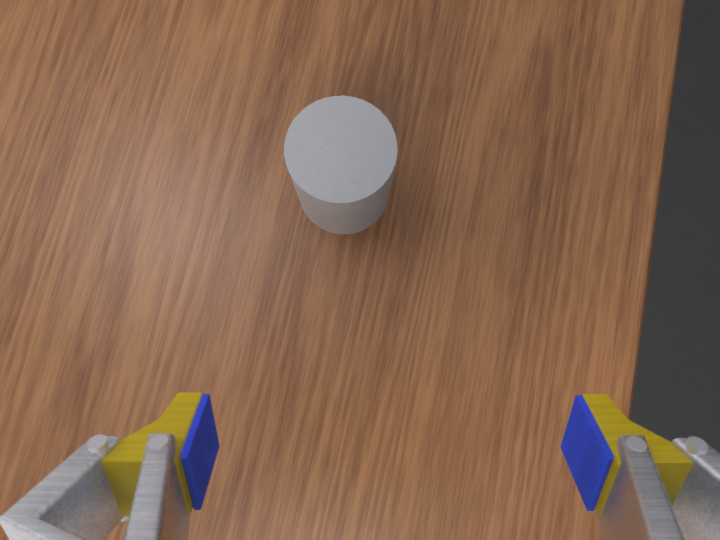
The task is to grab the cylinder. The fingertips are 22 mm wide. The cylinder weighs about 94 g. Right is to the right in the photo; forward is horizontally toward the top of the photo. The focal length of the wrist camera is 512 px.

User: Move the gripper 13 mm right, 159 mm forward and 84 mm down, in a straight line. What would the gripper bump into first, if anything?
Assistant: The cylinder

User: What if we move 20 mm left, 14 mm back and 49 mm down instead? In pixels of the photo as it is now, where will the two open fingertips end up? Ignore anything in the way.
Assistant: [196, 441] and [466, 442]

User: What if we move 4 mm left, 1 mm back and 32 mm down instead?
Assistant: [229, 412] and [520, 413]
